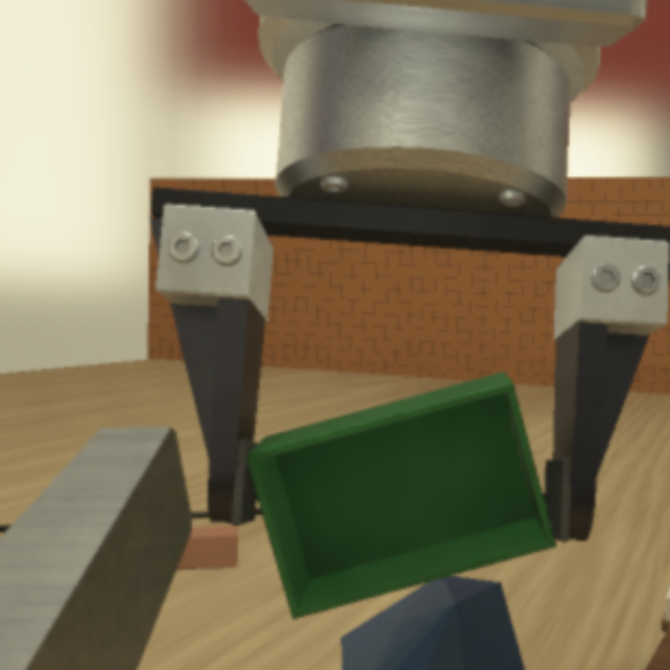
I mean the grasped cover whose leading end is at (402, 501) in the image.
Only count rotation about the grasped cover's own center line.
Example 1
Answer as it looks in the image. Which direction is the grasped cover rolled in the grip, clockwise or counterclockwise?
counterclockwise
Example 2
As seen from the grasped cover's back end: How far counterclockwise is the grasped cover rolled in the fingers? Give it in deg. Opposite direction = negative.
-19
